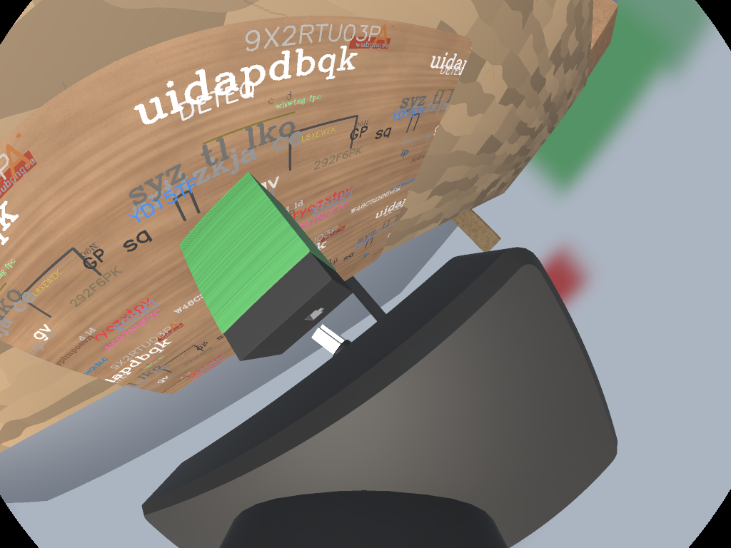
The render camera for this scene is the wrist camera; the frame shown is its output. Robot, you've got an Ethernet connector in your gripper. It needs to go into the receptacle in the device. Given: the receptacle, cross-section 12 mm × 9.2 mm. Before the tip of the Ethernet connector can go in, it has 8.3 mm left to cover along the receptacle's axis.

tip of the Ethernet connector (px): (318, 332)
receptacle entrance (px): (314, 315)
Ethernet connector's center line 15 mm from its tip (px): (340, 348)
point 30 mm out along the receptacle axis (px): (348, 358)
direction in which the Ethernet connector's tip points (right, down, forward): [-0.81, -0.53, 0.25]
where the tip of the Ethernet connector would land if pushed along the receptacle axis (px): (309, 320)

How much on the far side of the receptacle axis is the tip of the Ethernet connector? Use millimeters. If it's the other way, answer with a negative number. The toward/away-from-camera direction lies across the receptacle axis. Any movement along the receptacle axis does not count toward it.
1.9

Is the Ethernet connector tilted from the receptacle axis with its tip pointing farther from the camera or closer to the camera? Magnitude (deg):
farther, 4°

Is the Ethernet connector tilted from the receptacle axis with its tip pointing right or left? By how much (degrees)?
left, 15°

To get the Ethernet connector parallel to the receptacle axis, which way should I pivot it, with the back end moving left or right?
left
